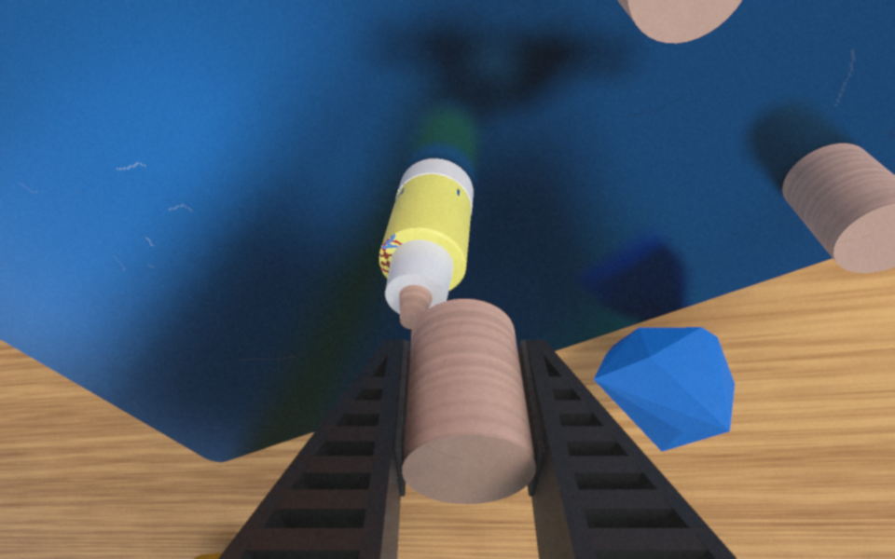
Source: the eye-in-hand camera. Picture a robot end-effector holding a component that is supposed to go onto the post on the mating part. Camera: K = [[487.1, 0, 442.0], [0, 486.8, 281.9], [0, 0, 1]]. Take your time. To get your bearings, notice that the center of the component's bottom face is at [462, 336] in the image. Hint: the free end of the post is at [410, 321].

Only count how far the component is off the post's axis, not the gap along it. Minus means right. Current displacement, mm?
-11.2 mm
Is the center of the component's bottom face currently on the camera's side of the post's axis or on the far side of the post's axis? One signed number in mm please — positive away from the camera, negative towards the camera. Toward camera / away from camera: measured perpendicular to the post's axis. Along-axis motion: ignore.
-7.0
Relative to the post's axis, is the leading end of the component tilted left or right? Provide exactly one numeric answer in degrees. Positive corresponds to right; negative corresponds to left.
-5
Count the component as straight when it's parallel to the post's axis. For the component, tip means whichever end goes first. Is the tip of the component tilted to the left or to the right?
The tip is tilted to the left.
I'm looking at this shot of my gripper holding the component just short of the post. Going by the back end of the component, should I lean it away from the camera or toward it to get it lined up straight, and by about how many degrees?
Away from the camera, 2°
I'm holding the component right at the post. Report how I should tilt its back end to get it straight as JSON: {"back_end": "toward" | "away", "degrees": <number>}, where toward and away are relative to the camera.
{"back_end": "away", "degrees": 2}
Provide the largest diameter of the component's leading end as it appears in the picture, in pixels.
103 px
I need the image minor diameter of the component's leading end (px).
72 px
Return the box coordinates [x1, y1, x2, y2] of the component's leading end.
[411, 297, 514, 369]
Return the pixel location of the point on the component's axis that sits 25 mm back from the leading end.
[467, 449]
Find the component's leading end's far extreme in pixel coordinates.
[456, 369]
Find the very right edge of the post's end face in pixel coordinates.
[421, 323]
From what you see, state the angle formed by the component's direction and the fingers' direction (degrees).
0°
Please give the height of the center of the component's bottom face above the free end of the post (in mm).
8.5 mm
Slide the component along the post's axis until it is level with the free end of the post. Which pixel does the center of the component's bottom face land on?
[465, 306]
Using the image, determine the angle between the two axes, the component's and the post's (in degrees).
6°
